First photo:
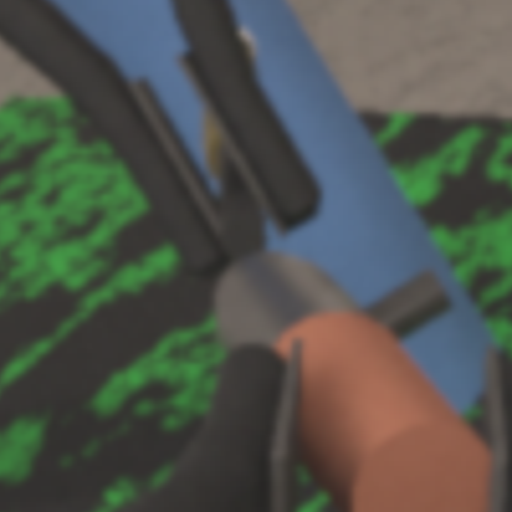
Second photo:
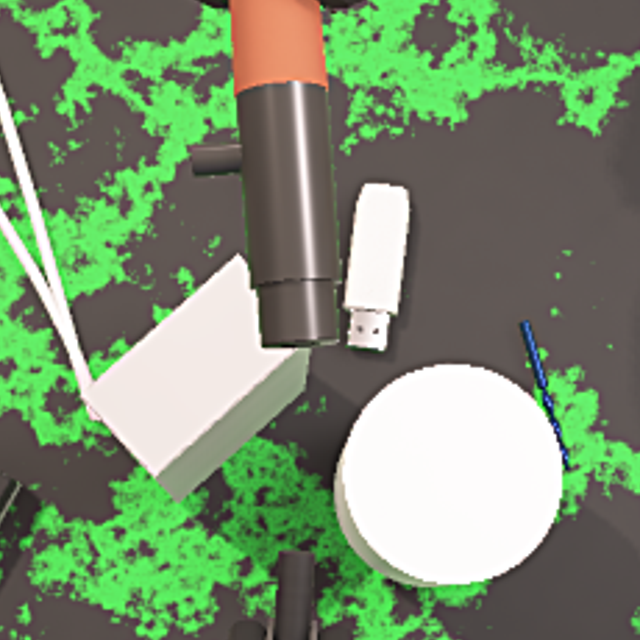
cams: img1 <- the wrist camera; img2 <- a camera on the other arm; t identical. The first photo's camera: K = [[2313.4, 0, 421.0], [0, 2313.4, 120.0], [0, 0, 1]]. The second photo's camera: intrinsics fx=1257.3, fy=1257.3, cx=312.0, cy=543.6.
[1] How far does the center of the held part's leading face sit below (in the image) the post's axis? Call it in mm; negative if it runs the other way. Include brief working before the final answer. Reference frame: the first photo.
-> Leading end at [268, 305], post at [244, 239]
Gap along the axis ≈ 30.5 mm
Pushed straight on, it lands at [261, 240]
Its miss has a component of 1.4 px toward the bottom of the picture
Scale that way ≈ 8.29 px/mm
Offset = 1.4 / 8.29 = 0.2 mm
Answer: 0.2
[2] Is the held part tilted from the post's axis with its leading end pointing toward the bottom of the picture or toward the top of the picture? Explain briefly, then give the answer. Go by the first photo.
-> Leading end at [268, 305]
50 mm back along its center line: [368, 426]
If it were straight, that would be at [286, 455]
The difference has a component of 24.2 px toward the top of the picture
At about 11.47 px/mm, that's 24.2 / 11.47 = 2.1 mm
Its rear end leans asin(2.1 / 50) = 2° that way, so its leading end points toward the bottom of the picture
Answer: Down
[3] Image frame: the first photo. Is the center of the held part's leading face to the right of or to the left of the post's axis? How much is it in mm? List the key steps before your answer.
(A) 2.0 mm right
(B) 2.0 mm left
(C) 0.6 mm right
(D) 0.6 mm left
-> Leading end at [268, 305], post at [244, 239]
Gap along the axis ≈ 30.5 mm
Pushed straight on, it lands at [261, 240]
Its miss has a component of 16.7 px right
Scale that way ≈ 8.52 px/mm
Offset = 16.7 / 8.52 = 2.0 mm
Answer: A
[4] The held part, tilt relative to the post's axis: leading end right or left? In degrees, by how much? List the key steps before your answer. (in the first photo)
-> Leading end at [268, 305]
50 mm back along its center line: [368, 426]
If it were straight, that would be at [286, 455]
The difference has a component of 82.9 px right
At about 11.94 px/mm, that's 82.9 / 11.94 = 6.9 mm
Its rear end leans asin(6.9 / 50) = 8° that way, so its leading end points left
Answer: 8 degrees left
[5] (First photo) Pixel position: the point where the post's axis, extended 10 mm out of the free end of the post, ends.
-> [245, 258]
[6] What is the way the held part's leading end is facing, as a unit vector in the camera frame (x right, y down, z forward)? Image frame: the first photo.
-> [-0.23, -0.13, 0.96]
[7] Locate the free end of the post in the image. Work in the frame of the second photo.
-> [297, 552]
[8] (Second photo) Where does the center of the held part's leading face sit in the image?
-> [300, 345]
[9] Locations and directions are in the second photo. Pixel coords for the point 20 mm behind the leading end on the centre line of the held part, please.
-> [289, 207]
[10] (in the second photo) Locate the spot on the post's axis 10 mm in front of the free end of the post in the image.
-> [301, 485]
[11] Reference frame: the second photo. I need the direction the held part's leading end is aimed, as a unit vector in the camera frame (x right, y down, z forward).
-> [0.07, 0.99, 0.08]
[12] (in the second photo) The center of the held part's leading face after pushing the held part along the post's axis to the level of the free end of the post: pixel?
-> [286, 550]
